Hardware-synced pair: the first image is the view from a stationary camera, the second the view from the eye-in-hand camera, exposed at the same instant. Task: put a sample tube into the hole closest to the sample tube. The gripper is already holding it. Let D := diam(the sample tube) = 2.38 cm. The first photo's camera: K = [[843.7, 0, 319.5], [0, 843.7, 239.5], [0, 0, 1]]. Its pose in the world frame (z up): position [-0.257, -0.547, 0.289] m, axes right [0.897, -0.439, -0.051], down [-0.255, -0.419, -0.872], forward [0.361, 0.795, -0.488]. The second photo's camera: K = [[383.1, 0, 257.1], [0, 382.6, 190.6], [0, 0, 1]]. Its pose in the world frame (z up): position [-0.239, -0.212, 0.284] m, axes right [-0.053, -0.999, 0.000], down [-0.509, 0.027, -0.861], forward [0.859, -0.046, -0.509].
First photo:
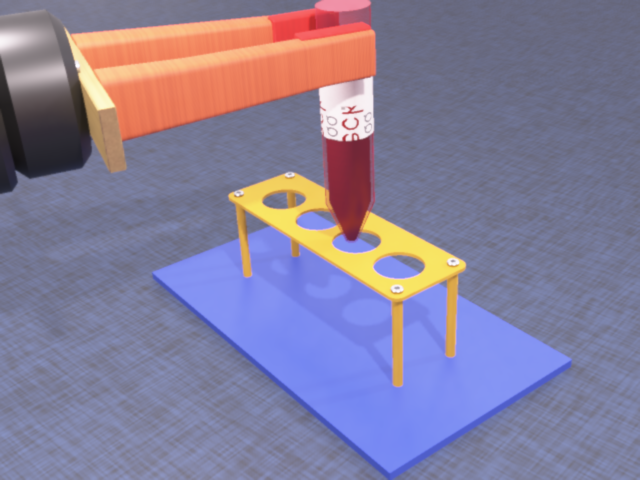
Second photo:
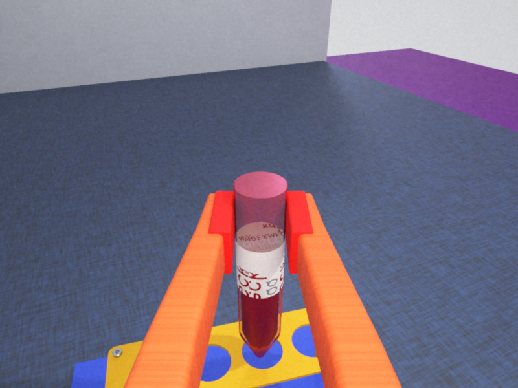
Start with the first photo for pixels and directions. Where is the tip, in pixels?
(351, 240)

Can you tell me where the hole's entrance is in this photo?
(356, 240)

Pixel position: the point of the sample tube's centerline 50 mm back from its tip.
(348, 146)

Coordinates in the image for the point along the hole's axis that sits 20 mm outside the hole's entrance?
(355, 204)

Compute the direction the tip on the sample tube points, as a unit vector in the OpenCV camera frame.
[0.05, 0.87, 0.49]

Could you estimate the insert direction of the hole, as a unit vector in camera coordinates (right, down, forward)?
[0.05, 0.87, 0.49]

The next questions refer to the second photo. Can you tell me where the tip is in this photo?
(259, 353)

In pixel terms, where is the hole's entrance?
(262, 350)

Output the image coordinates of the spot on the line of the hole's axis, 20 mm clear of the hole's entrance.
(262, 327)

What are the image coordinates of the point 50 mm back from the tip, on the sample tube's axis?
(259, 292)

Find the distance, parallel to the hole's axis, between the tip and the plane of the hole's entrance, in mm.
0.1 mm

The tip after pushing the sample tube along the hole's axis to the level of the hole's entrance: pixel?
(259, 353)

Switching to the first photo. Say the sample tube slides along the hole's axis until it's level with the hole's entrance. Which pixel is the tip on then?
(351, 240)

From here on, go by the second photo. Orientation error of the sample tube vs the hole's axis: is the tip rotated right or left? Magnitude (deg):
0°

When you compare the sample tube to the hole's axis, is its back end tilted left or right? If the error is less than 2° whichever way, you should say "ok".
ok

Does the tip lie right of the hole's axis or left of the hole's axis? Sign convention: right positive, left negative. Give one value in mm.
-1.6

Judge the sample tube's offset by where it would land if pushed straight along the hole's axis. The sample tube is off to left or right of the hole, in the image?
Left

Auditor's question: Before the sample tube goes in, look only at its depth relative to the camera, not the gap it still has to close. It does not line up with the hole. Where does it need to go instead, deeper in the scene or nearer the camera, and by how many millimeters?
Deeper in the scene, 2.0 mm

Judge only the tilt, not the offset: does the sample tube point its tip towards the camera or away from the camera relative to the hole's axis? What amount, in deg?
0°

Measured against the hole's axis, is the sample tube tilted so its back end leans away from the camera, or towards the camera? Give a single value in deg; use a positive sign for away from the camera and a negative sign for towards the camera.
0
